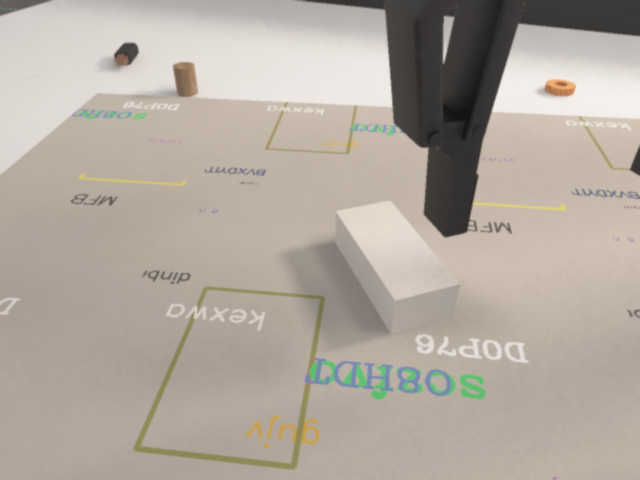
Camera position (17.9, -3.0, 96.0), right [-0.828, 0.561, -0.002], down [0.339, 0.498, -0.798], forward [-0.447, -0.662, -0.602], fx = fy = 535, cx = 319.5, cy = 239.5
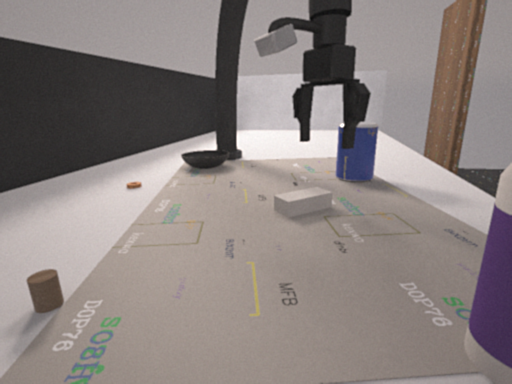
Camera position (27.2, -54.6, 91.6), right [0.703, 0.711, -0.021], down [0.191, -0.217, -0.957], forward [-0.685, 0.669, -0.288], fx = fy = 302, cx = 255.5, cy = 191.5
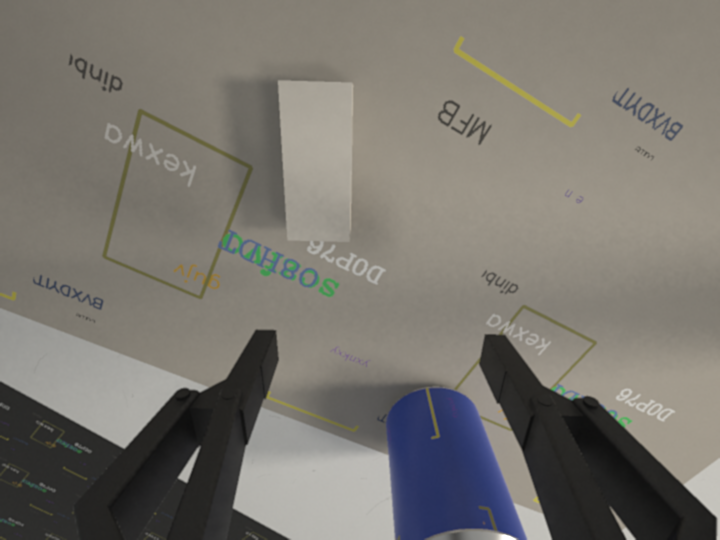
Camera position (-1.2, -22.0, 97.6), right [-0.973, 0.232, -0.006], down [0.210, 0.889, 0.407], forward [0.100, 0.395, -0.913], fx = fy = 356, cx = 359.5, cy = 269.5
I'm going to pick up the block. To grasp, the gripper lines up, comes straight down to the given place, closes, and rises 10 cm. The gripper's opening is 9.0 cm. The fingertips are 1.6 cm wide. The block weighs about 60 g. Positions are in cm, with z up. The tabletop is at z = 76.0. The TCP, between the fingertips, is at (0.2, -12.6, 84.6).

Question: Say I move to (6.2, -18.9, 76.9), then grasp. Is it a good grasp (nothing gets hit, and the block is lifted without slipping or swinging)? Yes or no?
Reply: No

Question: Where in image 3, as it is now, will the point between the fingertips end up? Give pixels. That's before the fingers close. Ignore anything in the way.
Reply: (249, 200)
